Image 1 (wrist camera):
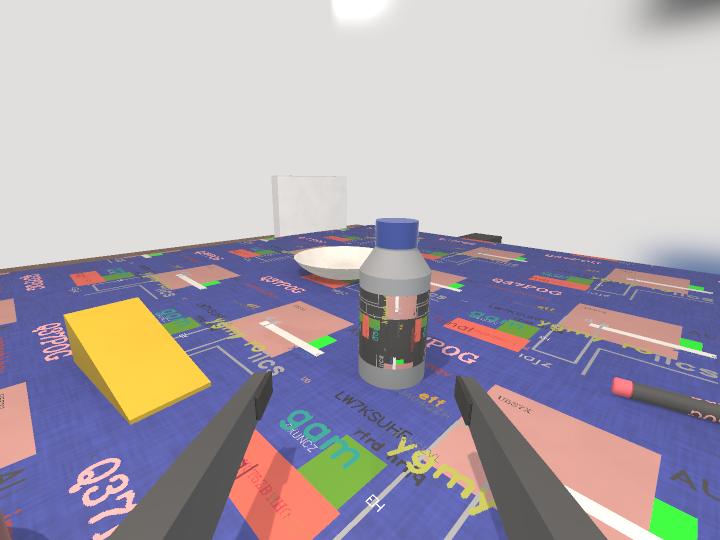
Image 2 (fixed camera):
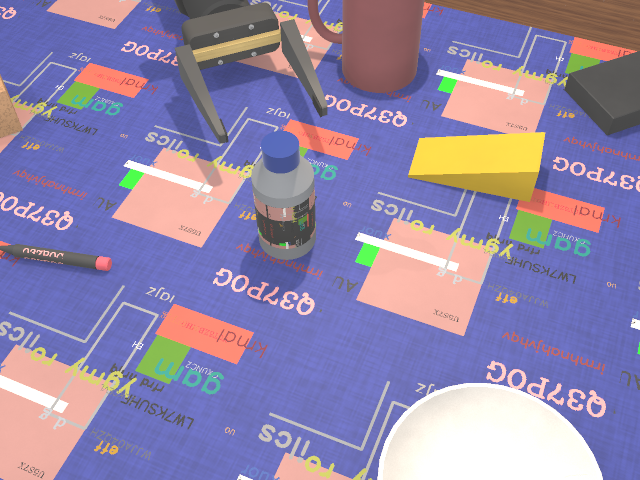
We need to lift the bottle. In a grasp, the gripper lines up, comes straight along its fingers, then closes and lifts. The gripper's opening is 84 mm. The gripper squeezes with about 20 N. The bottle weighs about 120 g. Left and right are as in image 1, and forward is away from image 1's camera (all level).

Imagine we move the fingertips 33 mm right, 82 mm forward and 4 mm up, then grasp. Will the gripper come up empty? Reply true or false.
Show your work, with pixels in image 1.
Open fingertips: (349, 308) and (471, 310)
Their height above the table: 49 mm
Way in: clear.
The fingers overlap it by 21 mm from their tips.
Width at the pads: 46 mm
Once gripped, the pads press on it about 10° from head-on.
Weight: about 120 g
Center of mass: (393, 310)
The pads can hold that.
Answer: false
